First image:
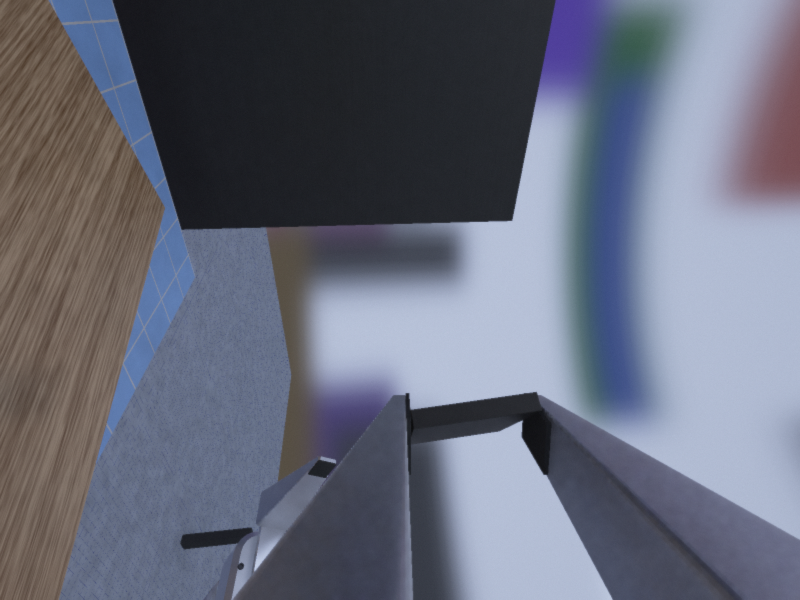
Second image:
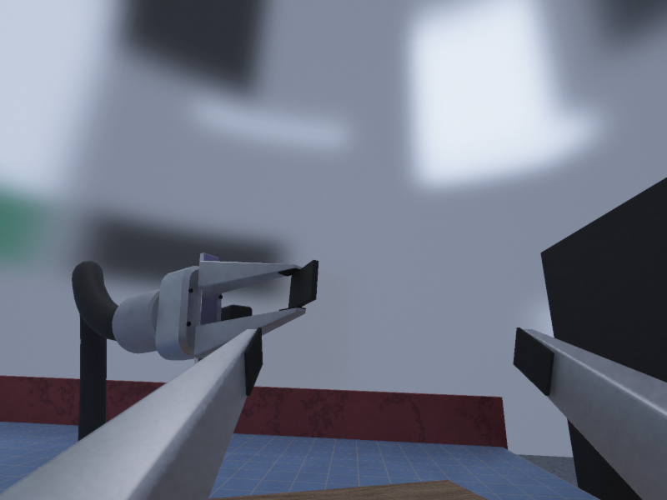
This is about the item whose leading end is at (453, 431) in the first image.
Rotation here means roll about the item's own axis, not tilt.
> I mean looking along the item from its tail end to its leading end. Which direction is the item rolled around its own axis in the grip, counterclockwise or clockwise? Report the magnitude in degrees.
8 deg counterclockwise

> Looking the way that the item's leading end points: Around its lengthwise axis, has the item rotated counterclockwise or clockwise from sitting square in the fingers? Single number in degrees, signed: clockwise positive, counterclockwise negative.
-8
